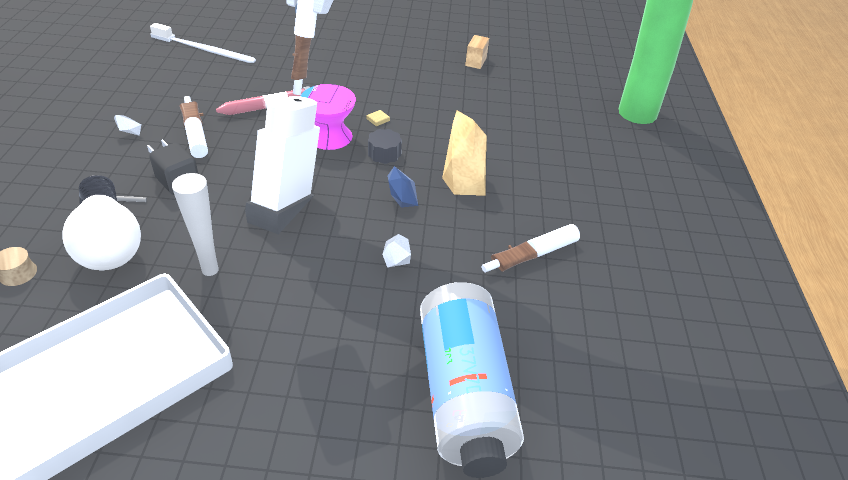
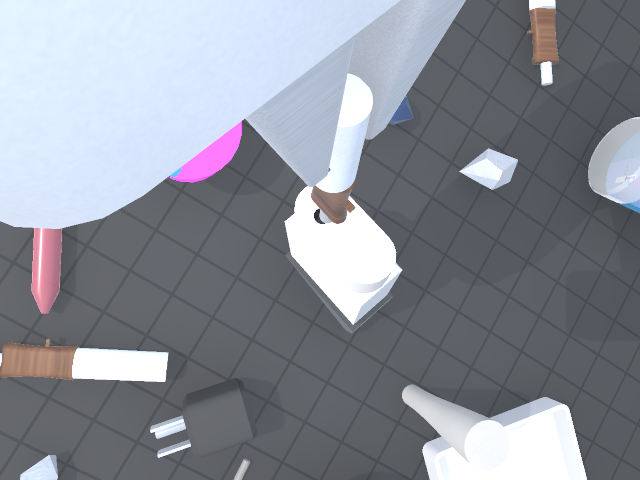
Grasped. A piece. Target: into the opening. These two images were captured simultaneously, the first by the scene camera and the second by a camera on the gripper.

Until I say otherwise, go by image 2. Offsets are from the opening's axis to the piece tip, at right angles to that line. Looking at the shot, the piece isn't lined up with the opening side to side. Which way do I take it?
Left
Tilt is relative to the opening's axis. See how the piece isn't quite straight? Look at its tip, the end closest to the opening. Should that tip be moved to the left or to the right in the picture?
Right
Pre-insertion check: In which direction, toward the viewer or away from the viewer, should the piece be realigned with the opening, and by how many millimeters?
Away from the viewer, 2.1 mm
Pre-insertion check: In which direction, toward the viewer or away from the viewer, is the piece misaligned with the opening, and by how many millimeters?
Toward the viewer, 2.1 mm
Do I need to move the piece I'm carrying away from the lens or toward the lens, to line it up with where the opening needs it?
I need to move it away from the lens.
